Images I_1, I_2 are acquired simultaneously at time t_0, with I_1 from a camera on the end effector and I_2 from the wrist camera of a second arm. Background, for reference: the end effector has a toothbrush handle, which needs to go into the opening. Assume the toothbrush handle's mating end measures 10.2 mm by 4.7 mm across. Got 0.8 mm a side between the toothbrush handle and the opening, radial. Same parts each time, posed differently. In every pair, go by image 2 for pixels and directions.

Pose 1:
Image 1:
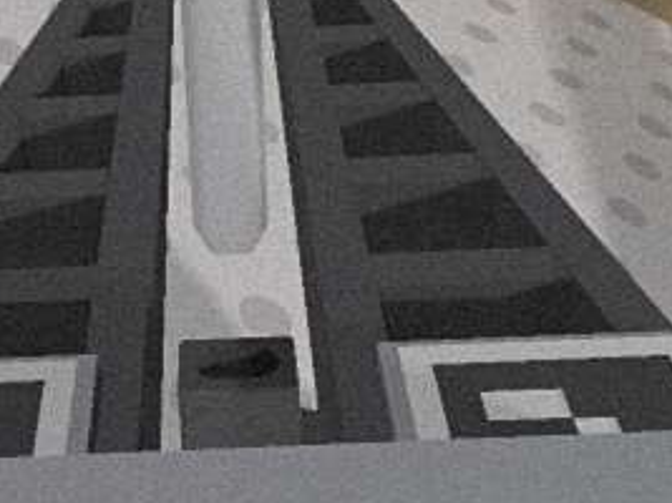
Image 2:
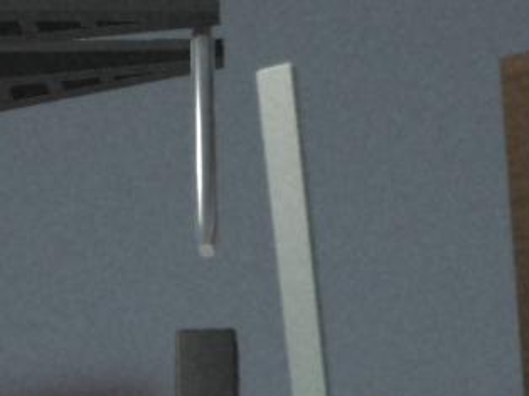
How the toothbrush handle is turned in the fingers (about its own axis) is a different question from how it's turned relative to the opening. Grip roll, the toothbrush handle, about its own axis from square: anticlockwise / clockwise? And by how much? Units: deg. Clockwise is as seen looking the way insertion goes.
0°
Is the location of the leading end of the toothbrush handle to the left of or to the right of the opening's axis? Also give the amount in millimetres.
0 mm
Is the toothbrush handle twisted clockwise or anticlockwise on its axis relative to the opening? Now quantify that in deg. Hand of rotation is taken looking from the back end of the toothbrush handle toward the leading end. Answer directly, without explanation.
0°
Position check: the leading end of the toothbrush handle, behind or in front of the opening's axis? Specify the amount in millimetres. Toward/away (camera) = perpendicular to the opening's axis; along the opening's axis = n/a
0 mm
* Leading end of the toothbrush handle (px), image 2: [206, 250]
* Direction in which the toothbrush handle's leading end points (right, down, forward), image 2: [0.02, 0.97, -0.23]

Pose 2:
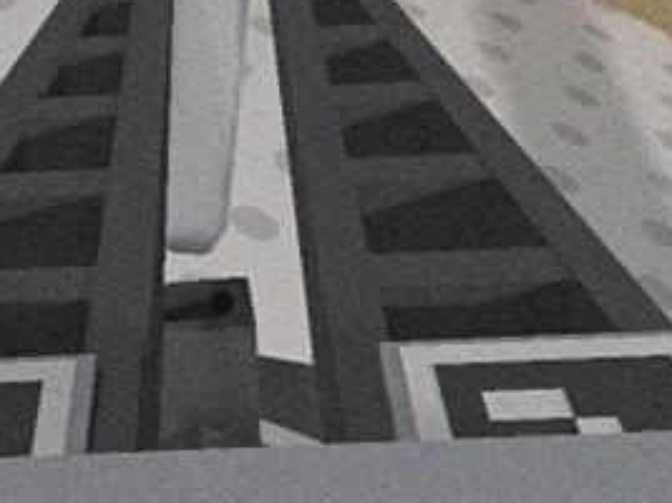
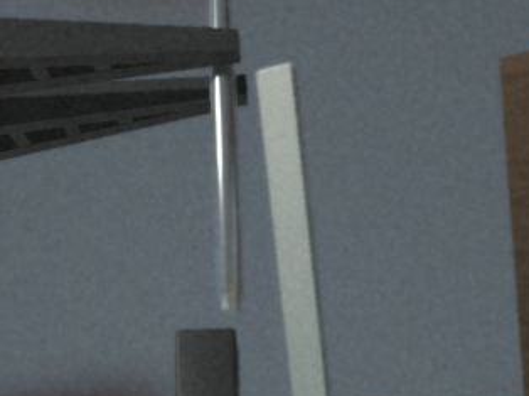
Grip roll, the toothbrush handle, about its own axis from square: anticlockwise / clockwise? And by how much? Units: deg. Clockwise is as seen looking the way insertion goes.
Clockwise, 1°
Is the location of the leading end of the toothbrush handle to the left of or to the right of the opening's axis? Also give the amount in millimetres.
Right, 5 mm
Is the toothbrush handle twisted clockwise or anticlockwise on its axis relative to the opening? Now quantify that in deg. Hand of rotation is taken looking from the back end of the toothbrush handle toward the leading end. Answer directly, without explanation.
Clockwise, 5°
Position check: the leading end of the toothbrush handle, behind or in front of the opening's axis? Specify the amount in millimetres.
In front, 1 mm
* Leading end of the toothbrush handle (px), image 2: [231, 312]
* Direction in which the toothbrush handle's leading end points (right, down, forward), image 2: [0.03, 0.99, -0.11]
